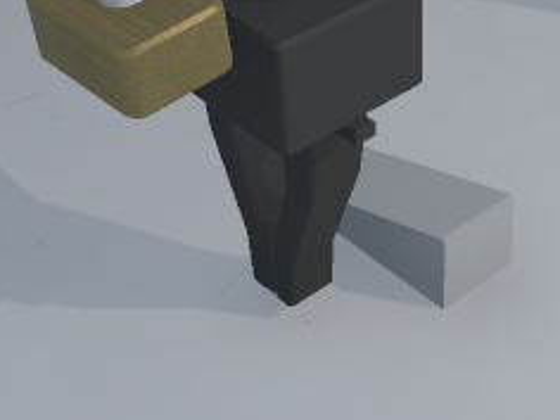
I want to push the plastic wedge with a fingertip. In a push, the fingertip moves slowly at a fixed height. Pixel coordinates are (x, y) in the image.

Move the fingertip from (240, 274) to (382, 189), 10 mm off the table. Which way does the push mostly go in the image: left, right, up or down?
right

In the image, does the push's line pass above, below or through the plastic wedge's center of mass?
Above it

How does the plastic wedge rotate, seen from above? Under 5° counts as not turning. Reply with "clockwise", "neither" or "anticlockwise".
clockwise
